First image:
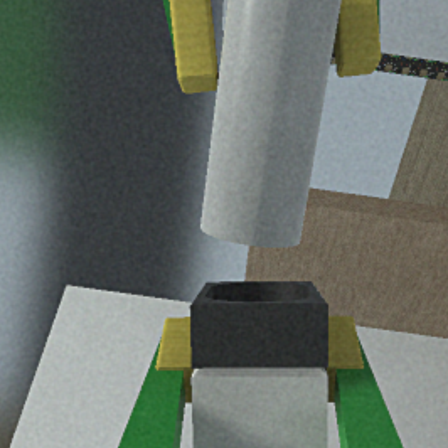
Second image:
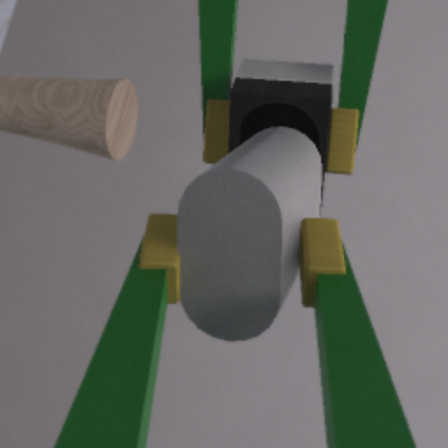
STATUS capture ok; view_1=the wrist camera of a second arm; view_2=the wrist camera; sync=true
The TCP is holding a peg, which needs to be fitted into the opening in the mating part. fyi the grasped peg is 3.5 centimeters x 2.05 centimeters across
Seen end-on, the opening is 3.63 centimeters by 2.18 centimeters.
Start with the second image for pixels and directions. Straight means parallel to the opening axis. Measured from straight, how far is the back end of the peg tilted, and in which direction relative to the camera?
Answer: 10°, toward the camera
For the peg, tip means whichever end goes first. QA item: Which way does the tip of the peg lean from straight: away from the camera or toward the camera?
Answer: The tip leans 10° away from the camera.
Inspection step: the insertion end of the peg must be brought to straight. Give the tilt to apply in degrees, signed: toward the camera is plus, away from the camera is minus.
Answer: 10°
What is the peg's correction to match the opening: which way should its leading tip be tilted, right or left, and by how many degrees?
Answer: Left, 10 degrees
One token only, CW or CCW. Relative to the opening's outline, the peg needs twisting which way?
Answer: CW
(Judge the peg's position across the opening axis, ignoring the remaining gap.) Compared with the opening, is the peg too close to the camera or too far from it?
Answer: Too far
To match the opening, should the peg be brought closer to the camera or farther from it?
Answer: Closer
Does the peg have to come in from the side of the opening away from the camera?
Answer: Yes
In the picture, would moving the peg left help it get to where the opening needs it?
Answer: Yes
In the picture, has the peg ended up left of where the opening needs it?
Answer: No
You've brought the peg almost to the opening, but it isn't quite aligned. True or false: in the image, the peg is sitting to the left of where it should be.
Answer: False
